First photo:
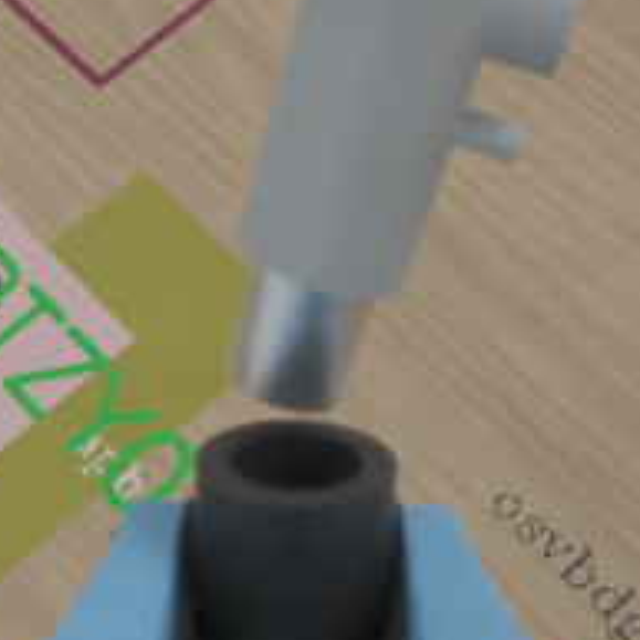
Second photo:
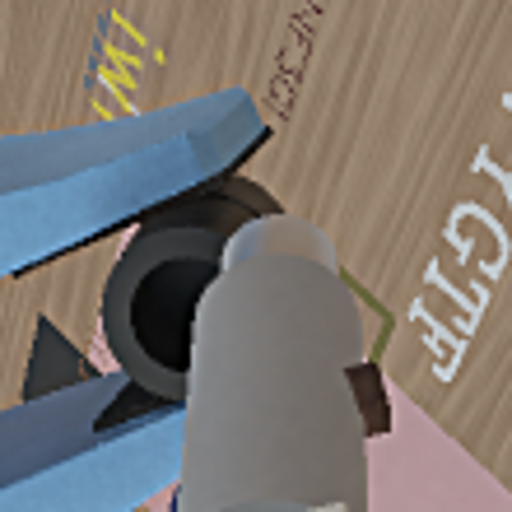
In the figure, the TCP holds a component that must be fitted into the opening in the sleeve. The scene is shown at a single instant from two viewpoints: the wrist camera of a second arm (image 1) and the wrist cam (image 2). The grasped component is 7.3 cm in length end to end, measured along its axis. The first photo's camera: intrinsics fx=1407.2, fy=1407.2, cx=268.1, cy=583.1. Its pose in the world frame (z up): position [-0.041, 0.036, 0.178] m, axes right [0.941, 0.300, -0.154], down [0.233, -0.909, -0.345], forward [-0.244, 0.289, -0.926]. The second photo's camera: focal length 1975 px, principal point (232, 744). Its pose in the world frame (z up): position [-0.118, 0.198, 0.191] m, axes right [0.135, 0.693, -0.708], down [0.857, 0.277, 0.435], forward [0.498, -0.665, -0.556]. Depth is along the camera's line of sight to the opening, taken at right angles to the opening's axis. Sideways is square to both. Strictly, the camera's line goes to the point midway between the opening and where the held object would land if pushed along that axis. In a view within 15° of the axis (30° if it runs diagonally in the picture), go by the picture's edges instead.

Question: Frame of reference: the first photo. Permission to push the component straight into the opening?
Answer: No. Tilt the component's back end 13.9° left and 2.4° to the far side, pivoting on its tip. Shift the component 1.1 mm right and 9.2 mm to the near side. Then push it straight in.
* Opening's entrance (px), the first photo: (296, 460)
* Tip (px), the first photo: (283, 383)
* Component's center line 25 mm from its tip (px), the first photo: (381, 62)
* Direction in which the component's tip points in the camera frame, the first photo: [-0.26, 0.81, 0.53]
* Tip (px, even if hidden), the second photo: (279, 266)
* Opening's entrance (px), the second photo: (188, 316)
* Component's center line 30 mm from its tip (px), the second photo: (273, 470)
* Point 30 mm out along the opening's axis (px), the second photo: (137, 431)
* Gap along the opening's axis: 2.2 mm
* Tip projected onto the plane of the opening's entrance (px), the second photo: (281, 259)
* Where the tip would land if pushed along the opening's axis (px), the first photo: (282, 410)
